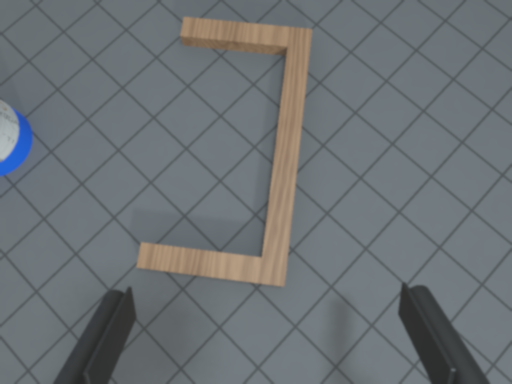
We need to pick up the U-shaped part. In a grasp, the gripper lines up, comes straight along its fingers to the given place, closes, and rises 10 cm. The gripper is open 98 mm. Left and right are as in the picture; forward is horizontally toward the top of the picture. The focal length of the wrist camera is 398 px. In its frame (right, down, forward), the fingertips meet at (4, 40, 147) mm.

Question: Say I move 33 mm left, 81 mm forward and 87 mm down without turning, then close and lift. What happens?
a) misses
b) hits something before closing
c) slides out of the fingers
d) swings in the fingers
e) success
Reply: b
